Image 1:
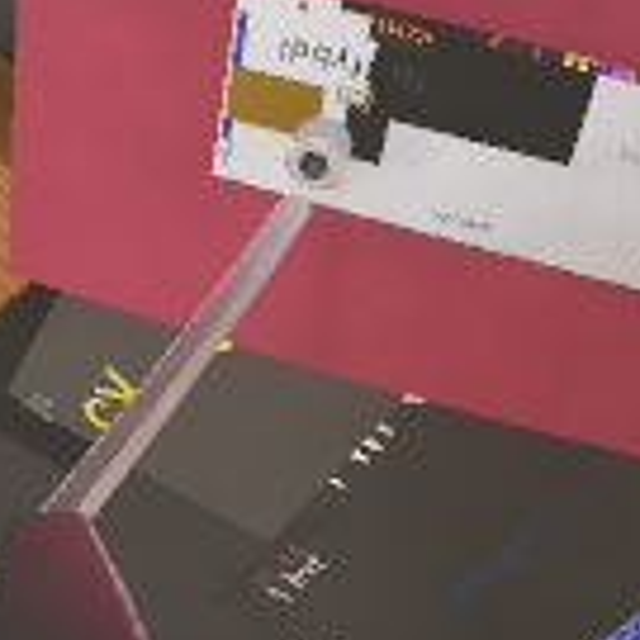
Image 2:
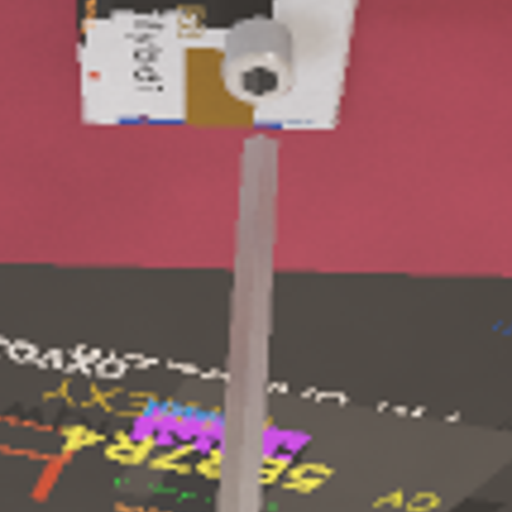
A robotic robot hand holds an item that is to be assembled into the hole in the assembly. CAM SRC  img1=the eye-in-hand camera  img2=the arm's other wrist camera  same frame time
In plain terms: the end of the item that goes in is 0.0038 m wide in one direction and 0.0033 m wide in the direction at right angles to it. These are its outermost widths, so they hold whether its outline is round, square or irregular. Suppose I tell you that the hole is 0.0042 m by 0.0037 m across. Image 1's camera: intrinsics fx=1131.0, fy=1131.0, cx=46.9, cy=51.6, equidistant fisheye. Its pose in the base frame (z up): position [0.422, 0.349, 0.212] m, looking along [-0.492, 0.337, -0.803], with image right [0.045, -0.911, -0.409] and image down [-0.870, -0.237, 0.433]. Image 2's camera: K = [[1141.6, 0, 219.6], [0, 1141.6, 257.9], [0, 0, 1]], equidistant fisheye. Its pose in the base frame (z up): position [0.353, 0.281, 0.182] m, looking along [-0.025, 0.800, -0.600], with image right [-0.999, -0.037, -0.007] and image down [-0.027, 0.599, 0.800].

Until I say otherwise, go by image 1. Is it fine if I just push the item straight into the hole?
Not yet. Swing the item's tail end 7° right and 2° farther from the camera, pivoting on its tip. Then slide it straight in.
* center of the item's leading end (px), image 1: (296, 206)
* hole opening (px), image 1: (313, 166)
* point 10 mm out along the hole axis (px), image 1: (293, 212)
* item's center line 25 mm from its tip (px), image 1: (208, 328)
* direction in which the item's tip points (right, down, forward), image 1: [0.50, -0.35, 0.79]
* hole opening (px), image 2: (259, 81)
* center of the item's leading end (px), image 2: (260, 144)
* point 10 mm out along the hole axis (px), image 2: (261, 155)
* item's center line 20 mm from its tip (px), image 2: (249, 332)
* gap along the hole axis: 8.7 mm
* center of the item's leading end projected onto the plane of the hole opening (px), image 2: (259, 81)
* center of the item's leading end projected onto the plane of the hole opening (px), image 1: (313, 166)
